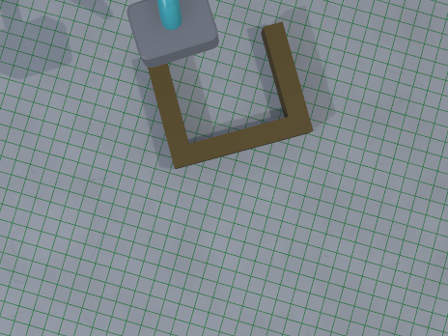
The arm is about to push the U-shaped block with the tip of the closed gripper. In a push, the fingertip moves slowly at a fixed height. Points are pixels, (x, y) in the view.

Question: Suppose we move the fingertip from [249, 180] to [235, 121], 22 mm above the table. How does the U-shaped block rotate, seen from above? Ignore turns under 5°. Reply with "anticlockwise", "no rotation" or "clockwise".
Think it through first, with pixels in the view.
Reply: In the view, it goes mostly up.
The center of mass is at [232, 110].
The push's line passes through the center of mass.
Pushing up, through the center of mass, slides it with almost no turn.
Answer: no rotation
